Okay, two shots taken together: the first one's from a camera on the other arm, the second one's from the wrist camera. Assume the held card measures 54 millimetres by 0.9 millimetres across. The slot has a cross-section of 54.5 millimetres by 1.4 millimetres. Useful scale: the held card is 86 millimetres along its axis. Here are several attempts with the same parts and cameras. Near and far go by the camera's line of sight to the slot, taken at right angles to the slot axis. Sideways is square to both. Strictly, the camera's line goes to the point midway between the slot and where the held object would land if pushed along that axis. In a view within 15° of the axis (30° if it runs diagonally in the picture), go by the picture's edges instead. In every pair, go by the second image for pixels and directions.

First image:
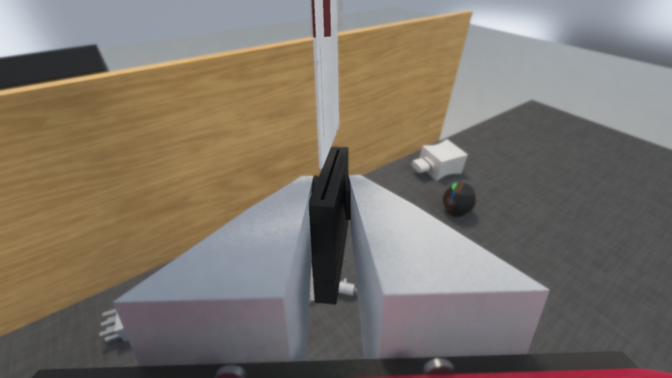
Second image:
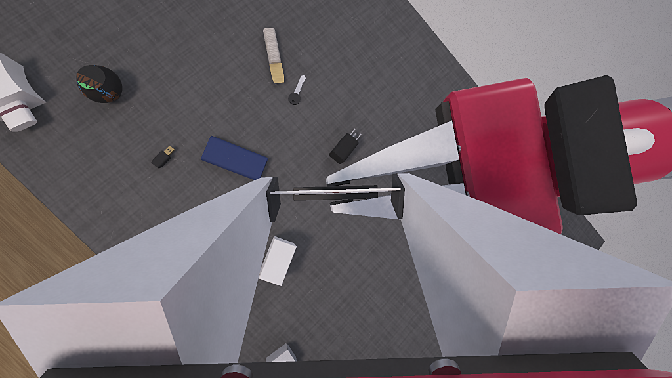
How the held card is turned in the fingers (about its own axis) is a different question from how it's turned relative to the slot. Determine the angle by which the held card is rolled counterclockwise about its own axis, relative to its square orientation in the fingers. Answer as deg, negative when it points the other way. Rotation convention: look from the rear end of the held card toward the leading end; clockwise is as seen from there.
0
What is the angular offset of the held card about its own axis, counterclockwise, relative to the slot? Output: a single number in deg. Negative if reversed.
0
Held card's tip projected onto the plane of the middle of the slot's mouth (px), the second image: (335, 192)
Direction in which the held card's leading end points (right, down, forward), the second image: [0.00, 0.02, 1.00]

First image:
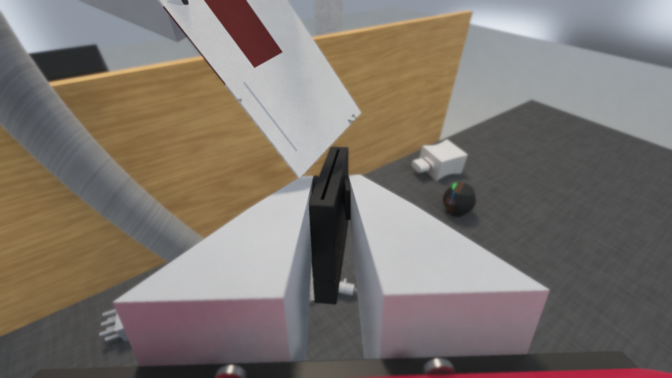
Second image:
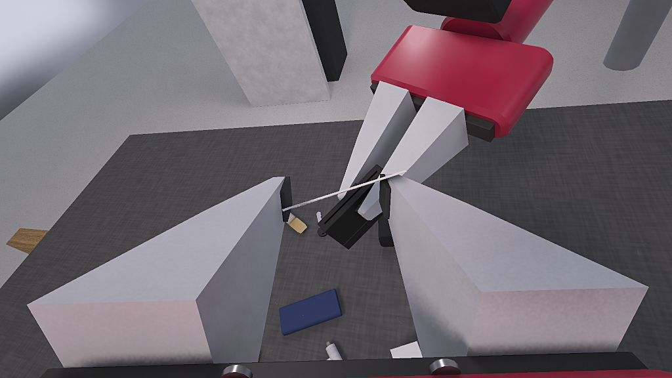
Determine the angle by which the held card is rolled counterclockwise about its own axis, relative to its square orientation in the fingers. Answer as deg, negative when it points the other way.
+16
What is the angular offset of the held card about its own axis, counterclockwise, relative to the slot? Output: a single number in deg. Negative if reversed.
-28
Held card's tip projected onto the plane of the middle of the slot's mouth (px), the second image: (347, 199)
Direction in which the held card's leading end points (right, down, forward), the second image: [0.00, 0.02, 1.00]

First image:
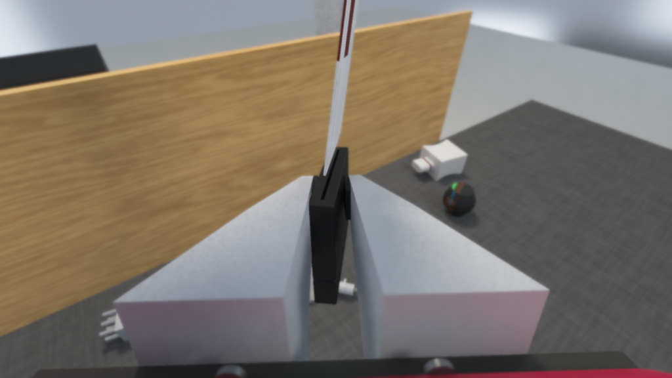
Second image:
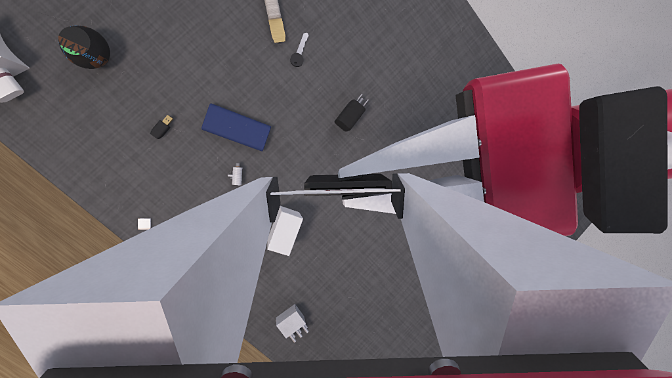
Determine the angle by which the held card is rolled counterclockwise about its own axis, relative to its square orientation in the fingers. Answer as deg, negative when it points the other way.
0
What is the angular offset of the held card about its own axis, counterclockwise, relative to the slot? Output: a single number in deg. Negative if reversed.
0
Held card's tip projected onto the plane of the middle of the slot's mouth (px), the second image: (336, 189)
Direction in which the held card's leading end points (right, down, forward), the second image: [0.00, -0.01, 1.00]

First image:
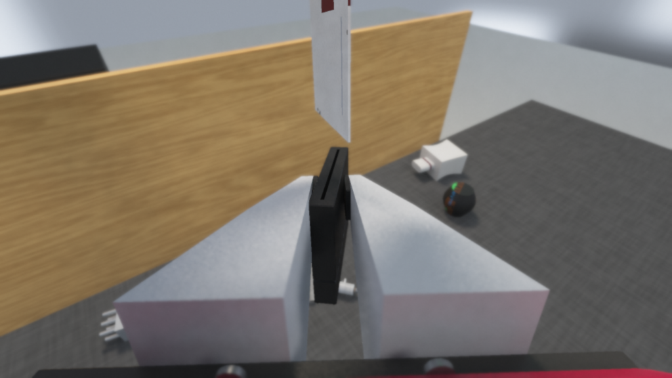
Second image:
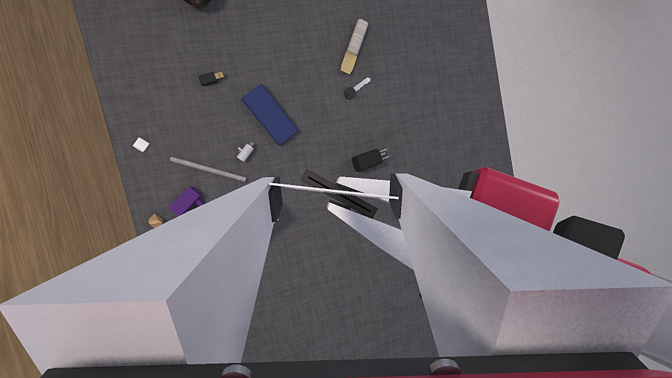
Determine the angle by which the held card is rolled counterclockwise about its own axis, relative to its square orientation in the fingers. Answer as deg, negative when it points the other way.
-8
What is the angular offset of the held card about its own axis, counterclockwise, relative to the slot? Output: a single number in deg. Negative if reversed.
+23
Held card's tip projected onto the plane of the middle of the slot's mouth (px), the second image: (334, 193)
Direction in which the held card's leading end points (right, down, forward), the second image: [0.00, 0.02, 1.00]

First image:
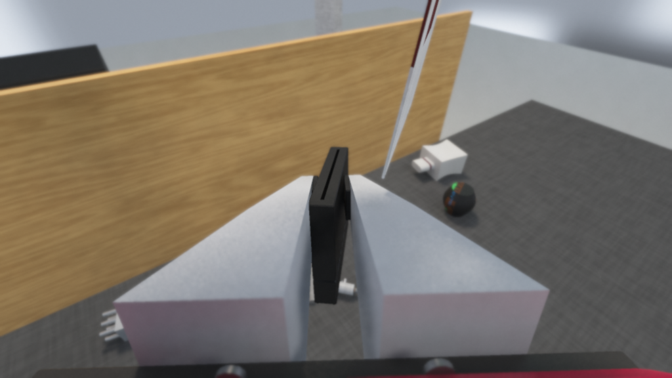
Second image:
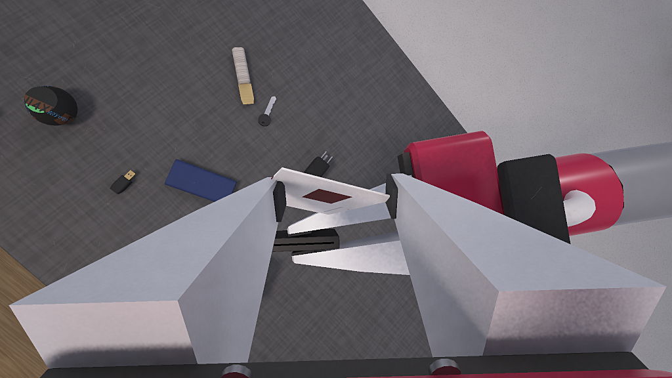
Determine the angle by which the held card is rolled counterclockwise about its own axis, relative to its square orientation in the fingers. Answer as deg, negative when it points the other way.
-11
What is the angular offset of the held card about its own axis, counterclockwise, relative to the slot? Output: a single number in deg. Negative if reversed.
-13
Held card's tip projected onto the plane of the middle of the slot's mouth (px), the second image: (293, 205)
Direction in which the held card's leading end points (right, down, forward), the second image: [-0.39, 0.16, 0.91]

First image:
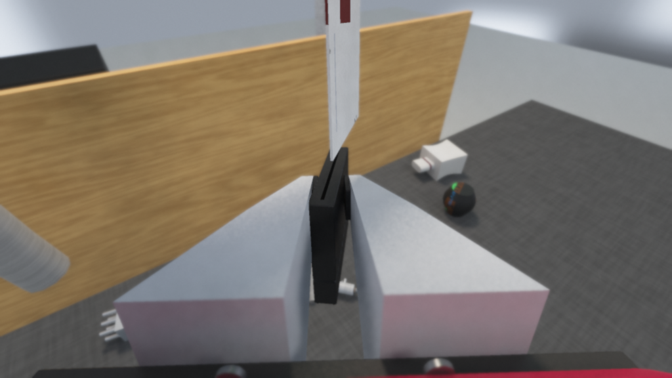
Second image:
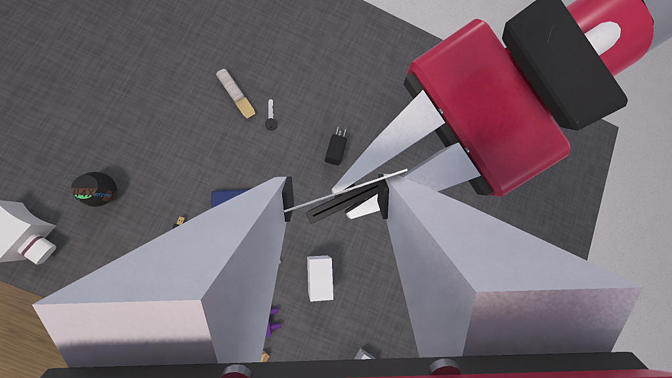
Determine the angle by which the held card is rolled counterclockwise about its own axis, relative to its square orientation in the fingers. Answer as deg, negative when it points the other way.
+17
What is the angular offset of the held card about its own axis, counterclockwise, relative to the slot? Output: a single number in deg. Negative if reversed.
-6
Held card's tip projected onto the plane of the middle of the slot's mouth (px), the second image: (342, 192)
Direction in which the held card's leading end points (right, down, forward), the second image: [0.00, 0.02, 1.00]
